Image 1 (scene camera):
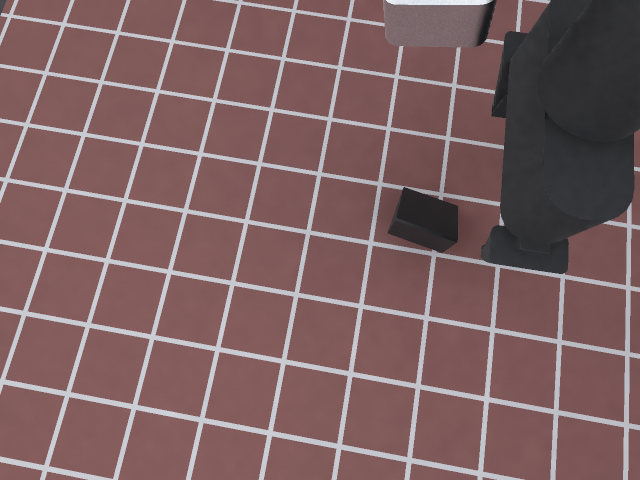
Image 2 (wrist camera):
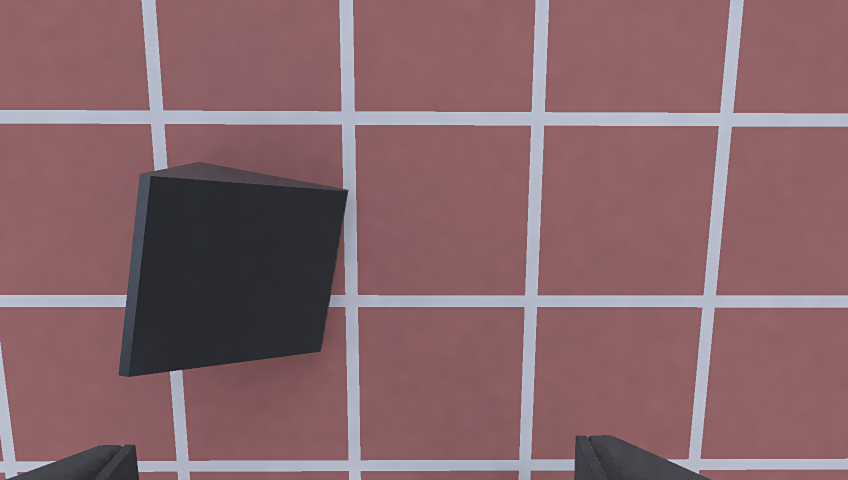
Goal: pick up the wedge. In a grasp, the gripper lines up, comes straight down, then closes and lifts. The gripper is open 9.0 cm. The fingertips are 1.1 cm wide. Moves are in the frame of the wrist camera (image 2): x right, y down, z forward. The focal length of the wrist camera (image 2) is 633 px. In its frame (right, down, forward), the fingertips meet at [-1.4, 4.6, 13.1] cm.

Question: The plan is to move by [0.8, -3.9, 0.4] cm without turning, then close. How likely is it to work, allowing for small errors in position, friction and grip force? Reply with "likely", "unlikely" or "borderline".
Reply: unlikely

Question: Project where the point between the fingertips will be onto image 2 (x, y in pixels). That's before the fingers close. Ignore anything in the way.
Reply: [397, 272]
